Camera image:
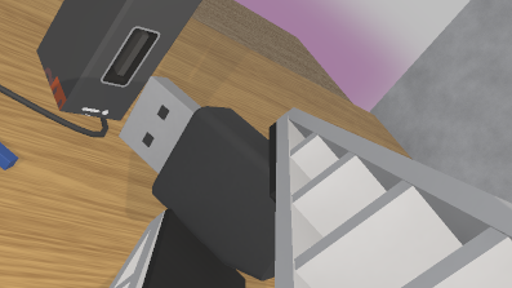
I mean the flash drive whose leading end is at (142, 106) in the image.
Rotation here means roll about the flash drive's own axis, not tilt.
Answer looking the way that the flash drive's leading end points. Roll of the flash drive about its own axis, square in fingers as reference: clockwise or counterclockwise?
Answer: counterclockwise

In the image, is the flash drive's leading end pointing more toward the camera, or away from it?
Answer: away
